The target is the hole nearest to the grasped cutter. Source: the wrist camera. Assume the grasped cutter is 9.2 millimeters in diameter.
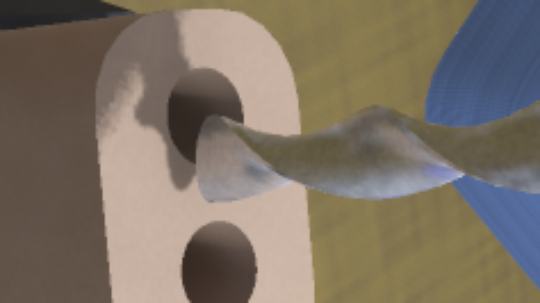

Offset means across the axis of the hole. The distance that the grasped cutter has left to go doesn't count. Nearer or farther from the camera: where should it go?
farther
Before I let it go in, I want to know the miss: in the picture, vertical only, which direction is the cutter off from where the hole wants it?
Down
